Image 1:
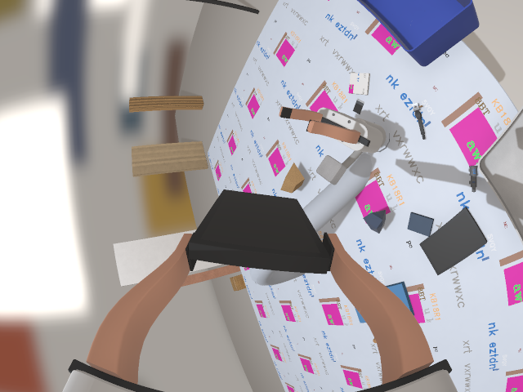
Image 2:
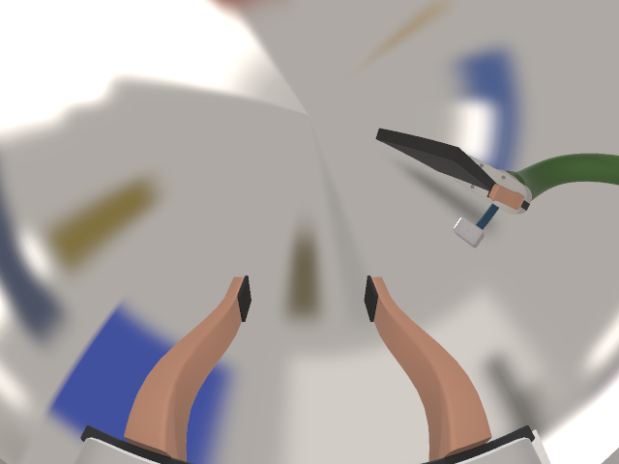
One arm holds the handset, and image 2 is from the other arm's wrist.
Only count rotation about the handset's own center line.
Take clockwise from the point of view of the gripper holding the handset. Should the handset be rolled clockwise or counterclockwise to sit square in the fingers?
Counterclockwise
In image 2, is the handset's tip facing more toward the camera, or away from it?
Toward
